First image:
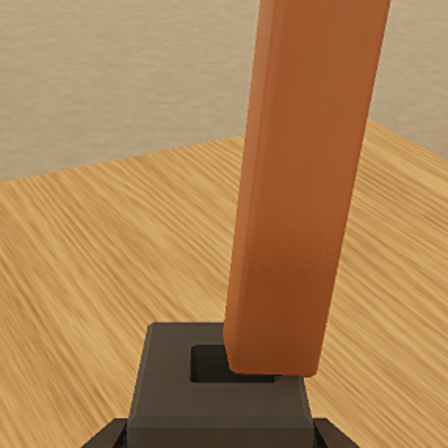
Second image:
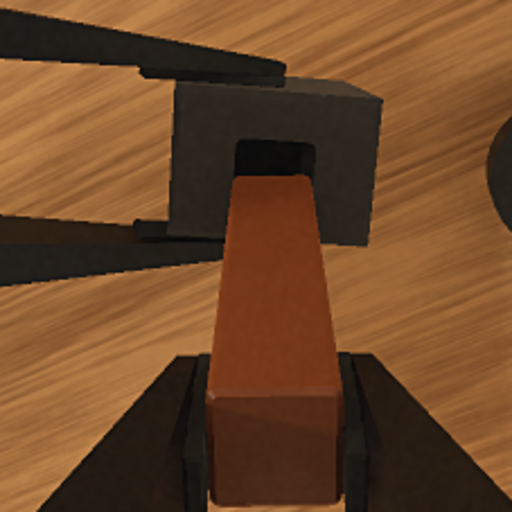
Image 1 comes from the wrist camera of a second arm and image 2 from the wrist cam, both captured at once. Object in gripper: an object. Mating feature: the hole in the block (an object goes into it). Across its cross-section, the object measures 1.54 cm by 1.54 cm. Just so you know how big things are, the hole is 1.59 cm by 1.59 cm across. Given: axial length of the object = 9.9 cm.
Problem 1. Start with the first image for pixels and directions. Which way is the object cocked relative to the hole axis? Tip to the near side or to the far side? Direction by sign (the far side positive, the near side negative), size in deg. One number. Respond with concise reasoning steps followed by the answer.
If it were straight, the object would be seen about 65° from end-on
It's seen about 62° from end-on
Its rear end leans 65 - 62 = 3° to the near side, so its tip points to the far side
Final answer: +3
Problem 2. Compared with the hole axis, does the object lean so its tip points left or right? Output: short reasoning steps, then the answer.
Tip at (267, 356)
50 mm back along its center line: (314, 49)
If it were straight, that would be at (278, 44)
The difference has a component of 35.8 px right
At about 6.95 px/mm, that's 35.8 / 6.95 = 5.2 mm
Its rear end leans asin(5.2 / 50) = 6° that way, so its tip points left
Final answer: left
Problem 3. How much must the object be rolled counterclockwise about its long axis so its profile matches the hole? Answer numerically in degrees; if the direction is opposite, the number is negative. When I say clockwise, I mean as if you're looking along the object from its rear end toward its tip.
-5
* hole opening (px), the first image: (233, 362)
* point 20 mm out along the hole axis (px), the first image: (234, 254)
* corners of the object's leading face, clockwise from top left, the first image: (226, 336), (298, 340), (312, 377), (234, 374)
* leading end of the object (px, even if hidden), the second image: (272, 212)
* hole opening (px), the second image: (273, 180)
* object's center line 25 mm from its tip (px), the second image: (272, 251)
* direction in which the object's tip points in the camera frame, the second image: [-0.01, -0.38, 0.92]
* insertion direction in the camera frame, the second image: [-0.08, -0.29, 0.95]
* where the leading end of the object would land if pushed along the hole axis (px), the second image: (271, 211)
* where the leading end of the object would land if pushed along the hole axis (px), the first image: (267, 362)
